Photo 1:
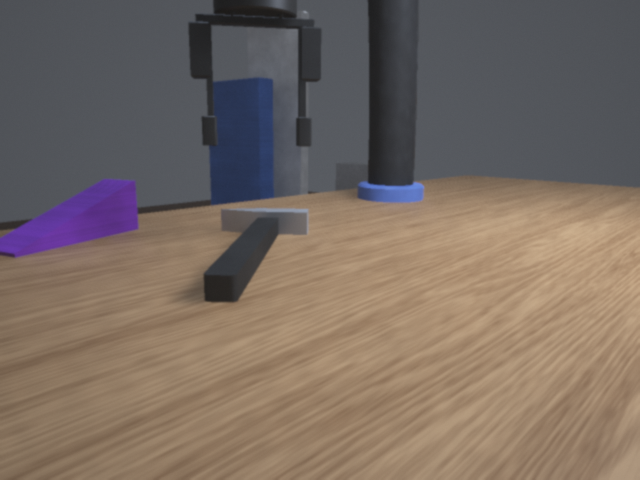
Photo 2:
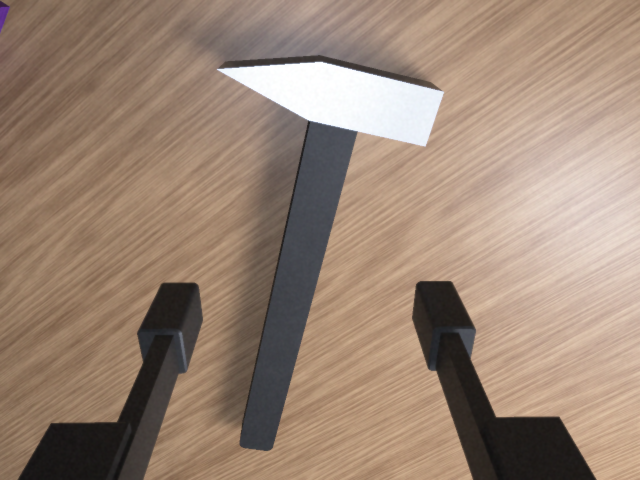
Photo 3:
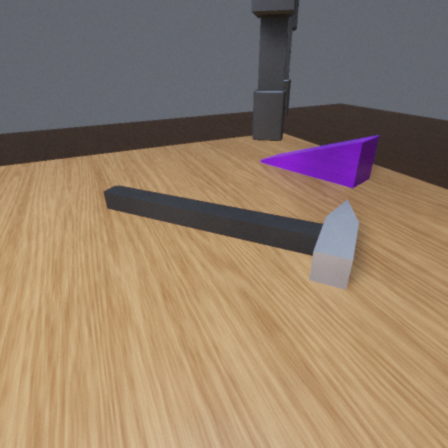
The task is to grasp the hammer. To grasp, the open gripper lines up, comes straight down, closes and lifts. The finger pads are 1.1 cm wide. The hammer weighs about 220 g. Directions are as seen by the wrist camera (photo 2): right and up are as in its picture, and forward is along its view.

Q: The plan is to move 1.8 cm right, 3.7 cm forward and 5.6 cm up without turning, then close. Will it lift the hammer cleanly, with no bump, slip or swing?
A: No
